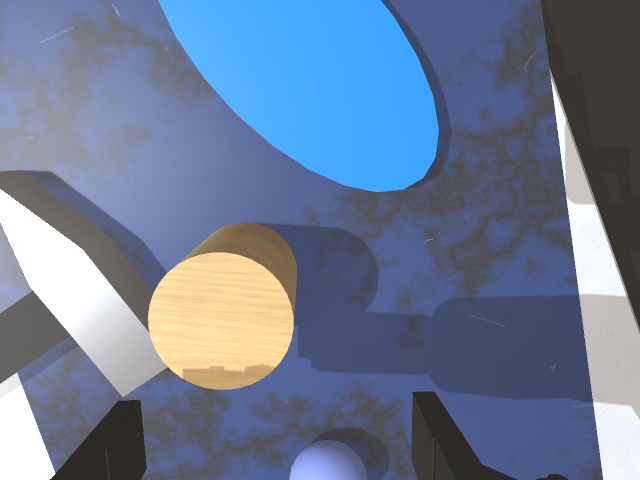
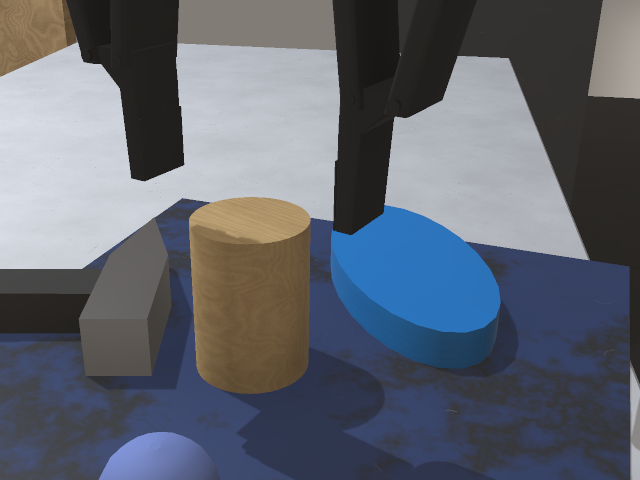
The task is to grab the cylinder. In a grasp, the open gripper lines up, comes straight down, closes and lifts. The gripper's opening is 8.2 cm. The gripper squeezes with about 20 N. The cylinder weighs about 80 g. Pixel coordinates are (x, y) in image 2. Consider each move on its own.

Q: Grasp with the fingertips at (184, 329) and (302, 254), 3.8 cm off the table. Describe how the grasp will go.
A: It's held firmly, and lifts cleanly.

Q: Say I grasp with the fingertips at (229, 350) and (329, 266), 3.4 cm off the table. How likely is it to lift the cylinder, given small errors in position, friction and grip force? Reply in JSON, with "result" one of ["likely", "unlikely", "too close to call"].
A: {"result": "likely"}

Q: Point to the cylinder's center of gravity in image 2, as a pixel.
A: (251, 293)
